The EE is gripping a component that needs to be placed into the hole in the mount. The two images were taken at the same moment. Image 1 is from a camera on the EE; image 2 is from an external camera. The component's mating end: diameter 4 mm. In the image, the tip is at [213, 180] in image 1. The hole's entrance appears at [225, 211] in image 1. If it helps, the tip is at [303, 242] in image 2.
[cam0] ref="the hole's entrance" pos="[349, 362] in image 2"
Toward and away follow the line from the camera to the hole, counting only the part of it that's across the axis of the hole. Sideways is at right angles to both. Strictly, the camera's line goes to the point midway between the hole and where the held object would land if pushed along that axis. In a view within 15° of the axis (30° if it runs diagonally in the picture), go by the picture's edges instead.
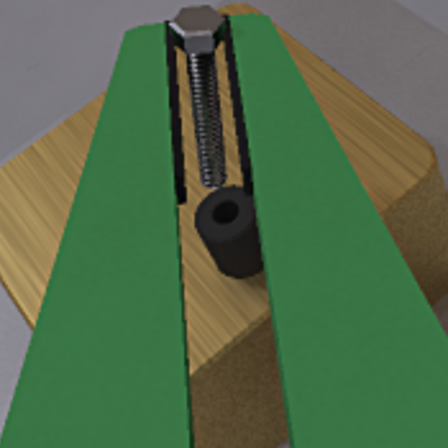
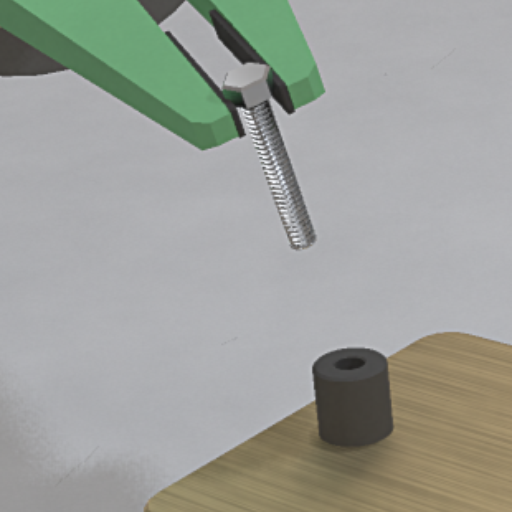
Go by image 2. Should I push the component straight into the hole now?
No. Swing the component's top 11° right and 11° to the far side, pivoting on its tip. Move the component 4.6 mm right and 6.0 mm to the near side. Then guide it straight in.
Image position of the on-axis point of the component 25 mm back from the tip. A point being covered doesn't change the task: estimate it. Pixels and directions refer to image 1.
[198, 37]
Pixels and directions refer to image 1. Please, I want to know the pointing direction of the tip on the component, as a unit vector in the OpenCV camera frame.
[0.05, 0.84, 0.55]
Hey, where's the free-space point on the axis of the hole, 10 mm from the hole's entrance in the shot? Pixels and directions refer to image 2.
[343, 297]
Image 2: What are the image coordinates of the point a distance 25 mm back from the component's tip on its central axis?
[251, 93]
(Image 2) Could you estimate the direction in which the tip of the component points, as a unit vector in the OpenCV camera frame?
[0.33, 0.76, 0.56]
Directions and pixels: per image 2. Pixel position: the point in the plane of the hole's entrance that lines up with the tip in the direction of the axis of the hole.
[314, 348]
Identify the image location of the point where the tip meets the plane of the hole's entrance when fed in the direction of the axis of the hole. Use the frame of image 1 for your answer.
[247, 244]
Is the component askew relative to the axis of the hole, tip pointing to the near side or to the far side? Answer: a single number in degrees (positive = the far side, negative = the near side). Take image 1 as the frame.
-3
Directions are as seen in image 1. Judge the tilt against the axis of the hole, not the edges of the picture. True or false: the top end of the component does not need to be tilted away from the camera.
True
